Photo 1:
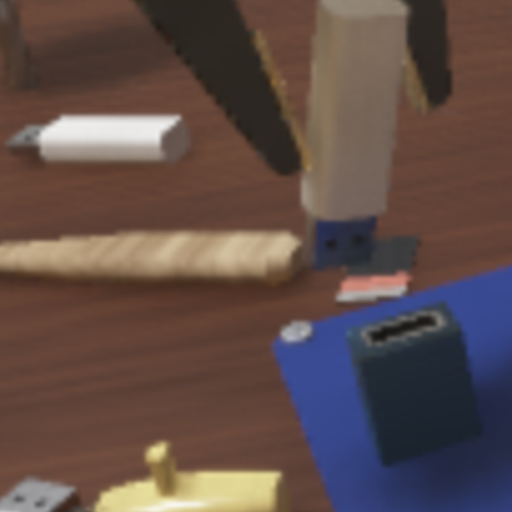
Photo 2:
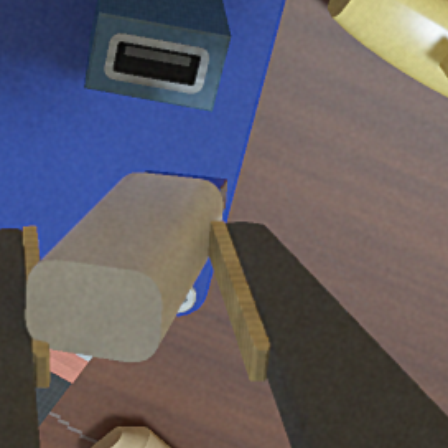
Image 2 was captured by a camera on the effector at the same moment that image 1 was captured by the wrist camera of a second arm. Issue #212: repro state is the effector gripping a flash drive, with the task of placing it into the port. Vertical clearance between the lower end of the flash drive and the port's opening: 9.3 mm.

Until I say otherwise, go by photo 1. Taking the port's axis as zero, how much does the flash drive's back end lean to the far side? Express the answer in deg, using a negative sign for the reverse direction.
-5.9
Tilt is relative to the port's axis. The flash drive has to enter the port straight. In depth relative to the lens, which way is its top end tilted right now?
Toward the lens
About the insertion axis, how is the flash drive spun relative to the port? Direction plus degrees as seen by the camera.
CCW 9.6°
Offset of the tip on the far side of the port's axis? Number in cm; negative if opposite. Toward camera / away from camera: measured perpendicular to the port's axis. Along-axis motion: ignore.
1.37
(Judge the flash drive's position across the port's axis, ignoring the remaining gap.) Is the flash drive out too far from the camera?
Yes
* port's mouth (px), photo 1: [402, 328]
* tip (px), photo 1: [337, 261]
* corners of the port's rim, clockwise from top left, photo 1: [366, 332], [431, 313], [438, 324], [373, 344]
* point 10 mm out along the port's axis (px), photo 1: [392, 281]
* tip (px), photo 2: [185, 189]
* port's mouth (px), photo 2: [156, 63]
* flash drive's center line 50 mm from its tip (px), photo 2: [96, 305]
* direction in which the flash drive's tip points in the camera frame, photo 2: [0.33, -0.23, 0.92]
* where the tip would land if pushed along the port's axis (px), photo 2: [183, 162]
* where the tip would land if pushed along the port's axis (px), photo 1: [347, 304]
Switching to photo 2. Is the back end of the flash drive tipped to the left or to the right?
left
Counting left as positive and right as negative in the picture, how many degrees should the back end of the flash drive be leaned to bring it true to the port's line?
-12.1°
